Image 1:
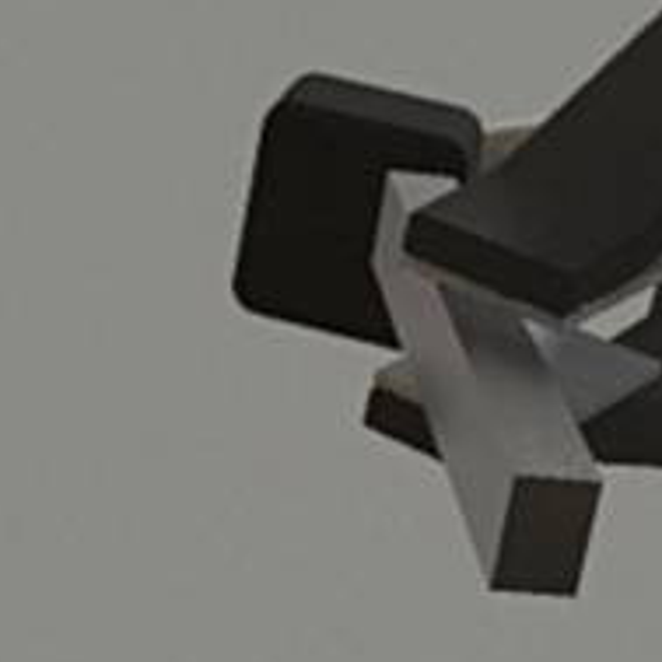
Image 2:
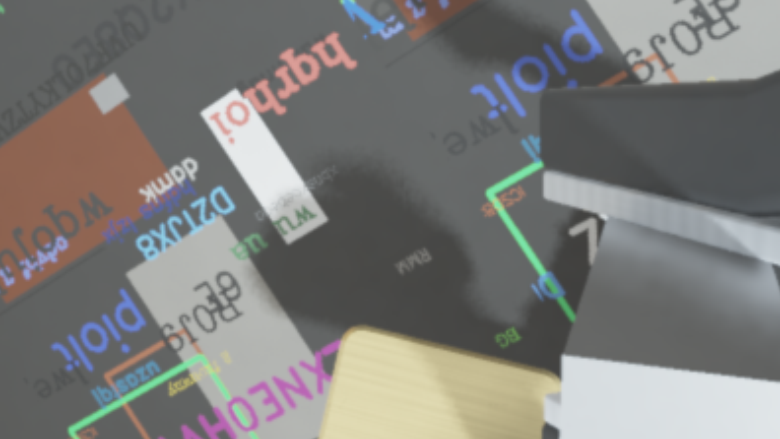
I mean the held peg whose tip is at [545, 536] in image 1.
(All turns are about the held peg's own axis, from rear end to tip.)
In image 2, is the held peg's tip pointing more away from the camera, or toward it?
Away
